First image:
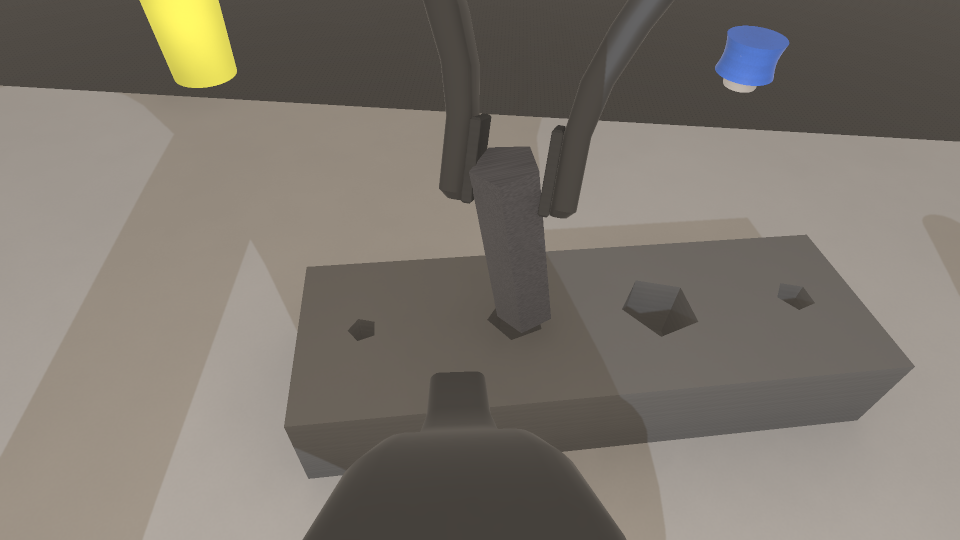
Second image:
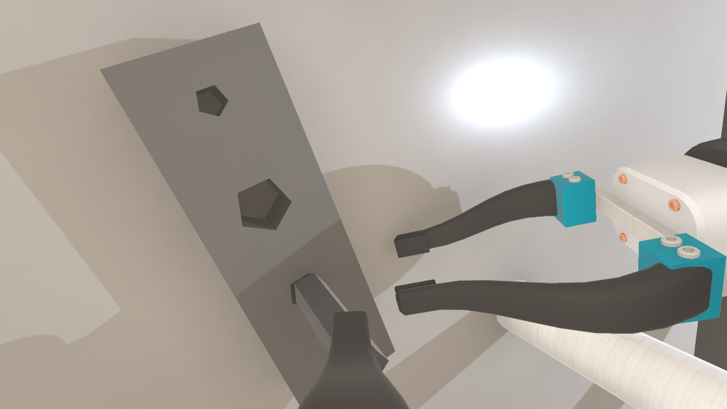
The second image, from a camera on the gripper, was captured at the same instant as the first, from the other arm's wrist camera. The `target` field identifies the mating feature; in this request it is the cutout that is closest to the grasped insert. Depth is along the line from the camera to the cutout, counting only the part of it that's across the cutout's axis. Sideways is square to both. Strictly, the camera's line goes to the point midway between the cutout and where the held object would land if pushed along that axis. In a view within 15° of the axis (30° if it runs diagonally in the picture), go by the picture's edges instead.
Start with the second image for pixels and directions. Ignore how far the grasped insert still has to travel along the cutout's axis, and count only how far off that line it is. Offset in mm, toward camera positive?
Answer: 1.9 mm
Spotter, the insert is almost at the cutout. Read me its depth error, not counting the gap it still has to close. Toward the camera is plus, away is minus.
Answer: +1.9 mm
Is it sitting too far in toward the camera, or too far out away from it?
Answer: Too far in toward the camera
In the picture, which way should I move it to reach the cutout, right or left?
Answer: left
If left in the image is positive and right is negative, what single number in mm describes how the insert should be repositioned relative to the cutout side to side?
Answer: +1.5 mm
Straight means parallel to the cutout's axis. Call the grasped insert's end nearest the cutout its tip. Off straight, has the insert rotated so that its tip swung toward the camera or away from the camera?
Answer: Toward the camera
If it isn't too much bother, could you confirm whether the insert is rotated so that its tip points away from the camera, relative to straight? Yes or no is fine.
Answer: No
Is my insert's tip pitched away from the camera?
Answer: No.
